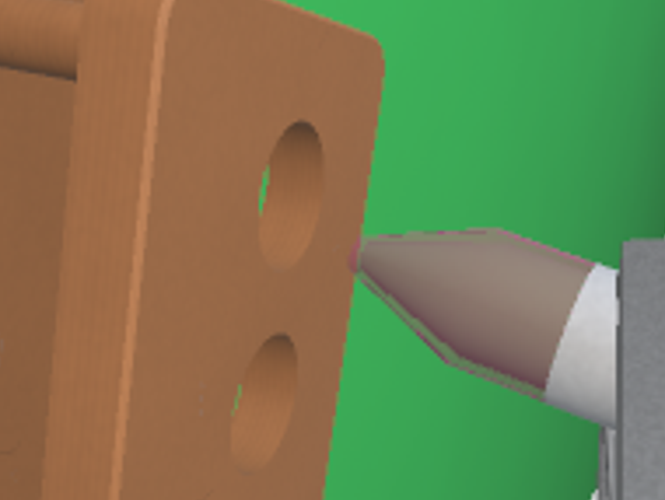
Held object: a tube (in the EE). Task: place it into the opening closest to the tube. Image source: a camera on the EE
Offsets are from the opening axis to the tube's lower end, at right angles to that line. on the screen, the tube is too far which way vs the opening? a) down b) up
a
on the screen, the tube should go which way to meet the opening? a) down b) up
b
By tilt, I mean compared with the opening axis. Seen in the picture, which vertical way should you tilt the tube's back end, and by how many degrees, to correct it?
Up, 8°
